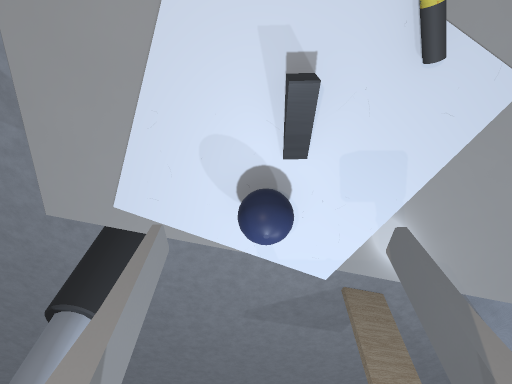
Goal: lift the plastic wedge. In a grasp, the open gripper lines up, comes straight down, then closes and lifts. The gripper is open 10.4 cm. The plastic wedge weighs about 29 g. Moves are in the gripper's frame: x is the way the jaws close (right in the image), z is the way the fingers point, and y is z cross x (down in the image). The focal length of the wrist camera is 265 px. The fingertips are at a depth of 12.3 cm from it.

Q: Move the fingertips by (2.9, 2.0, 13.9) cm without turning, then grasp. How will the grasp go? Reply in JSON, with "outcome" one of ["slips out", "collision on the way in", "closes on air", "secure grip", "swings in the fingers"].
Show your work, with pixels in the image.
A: Open fingertips: (243, 146) and (354, 147)
Their height above the table: 1.8 cm
Way in: clear.
Between the pads: nothing. They close 0.6 cm short of it.
Answer: {"outcome": "closes on air"}

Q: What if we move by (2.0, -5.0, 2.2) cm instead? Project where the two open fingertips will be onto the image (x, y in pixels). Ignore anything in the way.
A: (205, 114) and (452, 116)

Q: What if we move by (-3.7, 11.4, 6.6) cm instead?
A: (170, 274) and (284, 275)

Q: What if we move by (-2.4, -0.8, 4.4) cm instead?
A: (143, 171) and (322, 173)

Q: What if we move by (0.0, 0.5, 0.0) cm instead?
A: (168, 244) and (387, 246)

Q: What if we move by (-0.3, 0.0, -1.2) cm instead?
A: (150, 255) and (393, 258)

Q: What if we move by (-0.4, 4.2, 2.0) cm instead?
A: (181, 262) and (350, 264)

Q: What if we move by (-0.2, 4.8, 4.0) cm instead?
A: (193, 244) and (343, 246)
